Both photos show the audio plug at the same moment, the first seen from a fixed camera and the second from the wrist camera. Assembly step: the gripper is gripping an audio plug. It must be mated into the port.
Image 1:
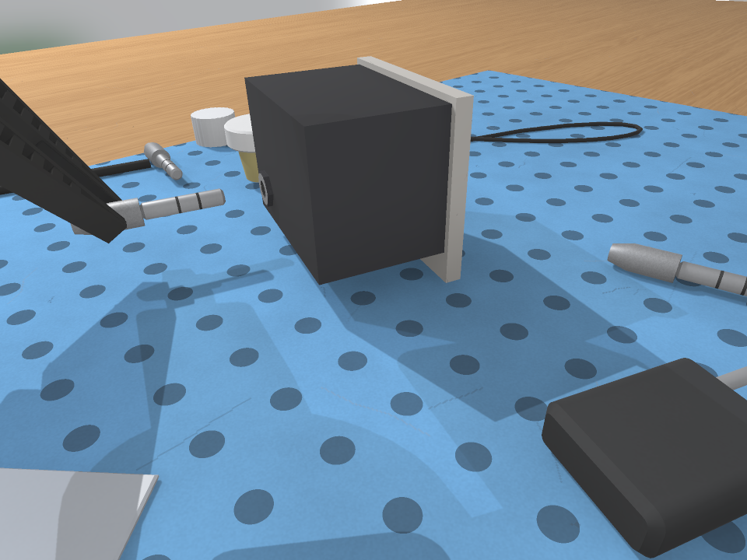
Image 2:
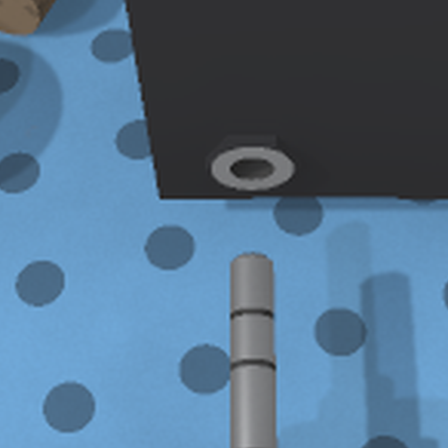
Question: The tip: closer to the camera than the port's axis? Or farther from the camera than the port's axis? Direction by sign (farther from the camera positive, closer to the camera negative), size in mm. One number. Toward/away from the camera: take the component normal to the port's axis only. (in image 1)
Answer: 0.2
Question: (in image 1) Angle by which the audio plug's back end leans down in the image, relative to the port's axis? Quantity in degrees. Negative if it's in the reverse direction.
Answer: 0
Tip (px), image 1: (224, 196)
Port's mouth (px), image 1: (263, 189)
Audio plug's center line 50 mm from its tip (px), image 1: (81, 223)
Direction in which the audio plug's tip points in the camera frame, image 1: [0.91, -0.24, 0.34]
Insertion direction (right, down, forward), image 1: [0.91, -0.24, 0.34]
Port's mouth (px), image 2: (252, 169)
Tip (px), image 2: (251, 259)
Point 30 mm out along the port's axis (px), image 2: (254, 354)
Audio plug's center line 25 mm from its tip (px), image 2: (253, 425)
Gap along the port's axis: 15.2 mm
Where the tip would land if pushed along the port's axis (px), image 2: (251, 169)
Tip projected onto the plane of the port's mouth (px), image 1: (263, 188)
